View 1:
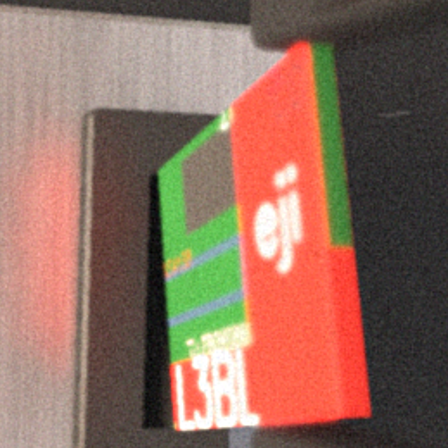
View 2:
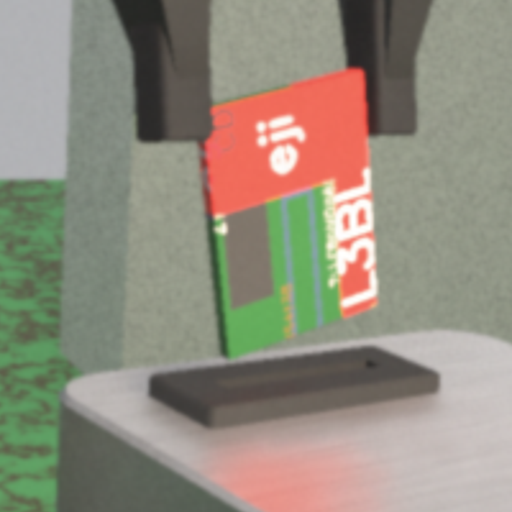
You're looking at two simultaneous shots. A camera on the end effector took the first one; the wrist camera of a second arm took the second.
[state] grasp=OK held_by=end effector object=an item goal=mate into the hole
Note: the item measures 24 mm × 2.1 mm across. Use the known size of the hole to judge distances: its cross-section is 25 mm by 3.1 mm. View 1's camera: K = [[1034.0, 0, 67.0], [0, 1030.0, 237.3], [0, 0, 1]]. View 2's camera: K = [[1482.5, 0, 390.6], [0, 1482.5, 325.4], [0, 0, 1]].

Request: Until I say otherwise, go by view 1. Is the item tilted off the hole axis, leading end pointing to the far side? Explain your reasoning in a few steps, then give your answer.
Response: Leading end at (177, 296)
30 mm back along its center line: (322, 228)
If it were straight, that would be at (338, 325)
The difference has a component of 27.7 px to the near side
At about 14.23 px/mm, that's 27.7 / 14.23 = 1.9 mm
Its rear end leans asin(1.9 / 30) = 4° that way, so its leading end points to the far side
Final answer: Yes

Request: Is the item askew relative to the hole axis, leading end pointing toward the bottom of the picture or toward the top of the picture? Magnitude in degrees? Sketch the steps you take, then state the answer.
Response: Leading end at (177, 296)
30 mm back along its center line: (322, 228)
If it were straight, that would be at (338, 325)
The difference has a component of 92.0 px toward the top of the picture
At about 15.55 px/mm, that's 92.0 / 15.55 = 5.9 mm
Its rear end leans asin(5.9 / 30) = 11° that way, so its leading end points toward the bottom of the picture
Final answer: Down, 11°

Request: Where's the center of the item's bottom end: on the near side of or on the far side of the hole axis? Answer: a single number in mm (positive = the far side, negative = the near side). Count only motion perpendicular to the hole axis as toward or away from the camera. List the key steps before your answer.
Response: View 1: leading end at (177, 296), hole at (160, 301)
View 2: leading end at (300, 330), hole at (299, 373)
Let g be the gap along the axis, d the offset away from view 1's camera, and s the offset downward in view 1
s ≈ -0.7 mm
In view 1 it looks 1.4 mm out along the axis: 0.33 g + 0.94 d + 0.01 s = 1.4
In view 2 it looks 5.6 mm out along the axis: 0.96 g + 0.25 d + 0.14 s = 5.6
Solving: g = 6.1 mm, d = -0.6 mm
Final answer: -0.6

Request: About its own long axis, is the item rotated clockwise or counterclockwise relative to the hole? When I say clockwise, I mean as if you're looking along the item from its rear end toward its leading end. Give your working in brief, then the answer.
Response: Across its leading end, its midline runs from (169, 171) to (186, 428)
Matched to the hole, that would run from (172, 171) to (182, 428)
So it's rolled about 2° counterclockwise
Final answer: Counterclockwise
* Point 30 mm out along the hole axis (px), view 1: (301, 329)
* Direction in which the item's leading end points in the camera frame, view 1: [-0.21, 0.20, 0.96]
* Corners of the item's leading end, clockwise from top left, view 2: (220, 356), (365, 301), (375, 305), (229, 361)
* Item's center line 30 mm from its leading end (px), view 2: (282, 104)
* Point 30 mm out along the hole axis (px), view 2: (317, 146)
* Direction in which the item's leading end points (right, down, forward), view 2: [0.05, 0.92, 0.40]
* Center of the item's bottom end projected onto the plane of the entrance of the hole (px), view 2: (297, 375)
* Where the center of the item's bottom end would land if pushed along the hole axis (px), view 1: (156, 293)

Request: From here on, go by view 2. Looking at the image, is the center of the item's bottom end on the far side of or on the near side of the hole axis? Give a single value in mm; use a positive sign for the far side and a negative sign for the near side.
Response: -0.9

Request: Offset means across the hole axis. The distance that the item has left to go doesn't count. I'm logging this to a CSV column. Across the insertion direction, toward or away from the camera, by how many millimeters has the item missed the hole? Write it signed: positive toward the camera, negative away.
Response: 0.9
